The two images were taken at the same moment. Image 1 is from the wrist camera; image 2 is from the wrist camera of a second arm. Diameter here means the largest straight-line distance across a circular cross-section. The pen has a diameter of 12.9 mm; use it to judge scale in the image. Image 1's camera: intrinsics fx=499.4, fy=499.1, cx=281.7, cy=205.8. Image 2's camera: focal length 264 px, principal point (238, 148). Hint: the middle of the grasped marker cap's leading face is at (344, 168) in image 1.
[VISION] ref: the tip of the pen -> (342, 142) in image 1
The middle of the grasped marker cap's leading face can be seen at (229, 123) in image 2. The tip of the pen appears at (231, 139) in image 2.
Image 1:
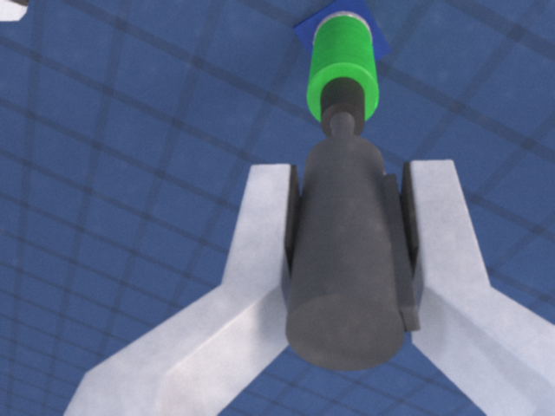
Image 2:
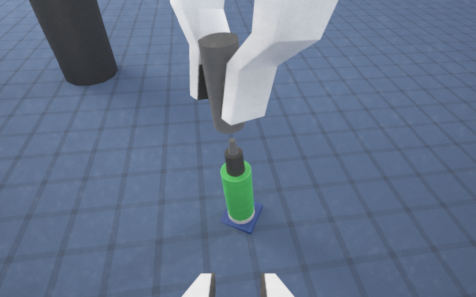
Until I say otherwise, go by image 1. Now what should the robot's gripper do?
It's lined up and straight, so guide it straight on.
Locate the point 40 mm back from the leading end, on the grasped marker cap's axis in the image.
(343, 299)
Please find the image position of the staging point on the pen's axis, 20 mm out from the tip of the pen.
(342, 188)
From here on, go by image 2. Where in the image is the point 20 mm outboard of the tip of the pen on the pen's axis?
(228, 112)
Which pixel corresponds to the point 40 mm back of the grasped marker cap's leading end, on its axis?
(220, 55)
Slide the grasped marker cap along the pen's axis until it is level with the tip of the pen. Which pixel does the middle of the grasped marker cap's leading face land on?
(231, 139)
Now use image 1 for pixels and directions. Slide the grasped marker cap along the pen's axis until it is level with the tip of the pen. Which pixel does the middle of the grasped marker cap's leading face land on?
(343, 143)
